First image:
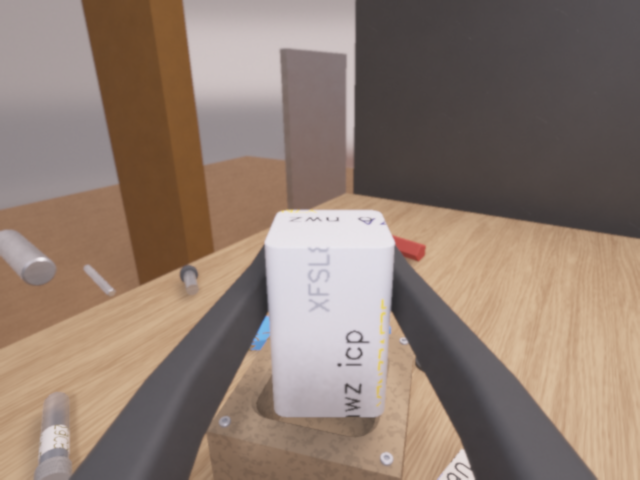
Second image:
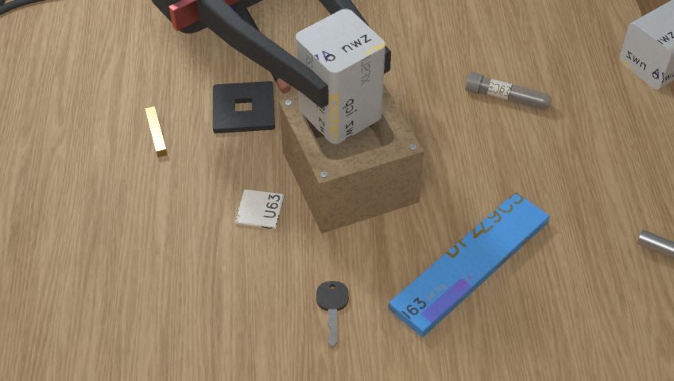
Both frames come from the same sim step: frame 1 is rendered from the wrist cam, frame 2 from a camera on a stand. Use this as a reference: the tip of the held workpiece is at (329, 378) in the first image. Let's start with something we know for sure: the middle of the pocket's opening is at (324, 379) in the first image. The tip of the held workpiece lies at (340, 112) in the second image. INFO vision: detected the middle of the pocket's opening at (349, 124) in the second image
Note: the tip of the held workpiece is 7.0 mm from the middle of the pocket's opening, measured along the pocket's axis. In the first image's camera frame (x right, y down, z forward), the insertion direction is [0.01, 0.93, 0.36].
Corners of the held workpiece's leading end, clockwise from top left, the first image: (284, 348), (373, 348), (386, 417), (272, 417)
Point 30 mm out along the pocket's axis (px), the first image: (323, 324)
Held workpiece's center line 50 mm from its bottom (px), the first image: (329, 275)
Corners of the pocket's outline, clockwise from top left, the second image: (301, 109), (369, 89), (398, 139), (328, 161)
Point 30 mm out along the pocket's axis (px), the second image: (349, 94)
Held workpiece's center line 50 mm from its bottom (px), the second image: (340, 62)
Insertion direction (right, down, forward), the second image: [0.01, 0.62, 0.78]
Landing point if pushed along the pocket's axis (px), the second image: (340, 119)
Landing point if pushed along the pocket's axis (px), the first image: (329, 391)
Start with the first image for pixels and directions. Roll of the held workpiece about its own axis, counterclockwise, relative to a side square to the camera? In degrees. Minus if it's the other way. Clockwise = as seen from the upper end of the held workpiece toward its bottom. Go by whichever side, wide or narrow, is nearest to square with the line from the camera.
0.3
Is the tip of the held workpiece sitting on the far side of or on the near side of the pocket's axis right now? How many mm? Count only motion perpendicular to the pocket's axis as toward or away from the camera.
Near side, 7.6 mm
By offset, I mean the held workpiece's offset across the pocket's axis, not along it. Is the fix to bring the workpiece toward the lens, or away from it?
Away from the lens, 7.6 mm.
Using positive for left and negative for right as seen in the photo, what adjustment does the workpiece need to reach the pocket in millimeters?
+2.1 mm
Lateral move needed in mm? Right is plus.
-2.1 mm
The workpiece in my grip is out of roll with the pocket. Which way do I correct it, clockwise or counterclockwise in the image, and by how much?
Clockwise, by 15.3°.
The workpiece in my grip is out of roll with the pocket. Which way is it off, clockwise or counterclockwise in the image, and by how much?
Counterclockwise, by 15.3°.
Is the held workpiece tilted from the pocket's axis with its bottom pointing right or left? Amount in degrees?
Left, 0.7°
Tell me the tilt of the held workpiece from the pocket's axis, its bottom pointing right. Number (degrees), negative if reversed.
-0.7
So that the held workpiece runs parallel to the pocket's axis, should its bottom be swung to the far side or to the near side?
Far side
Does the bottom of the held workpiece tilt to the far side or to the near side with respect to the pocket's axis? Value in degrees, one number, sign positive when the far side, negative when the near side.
-2.0
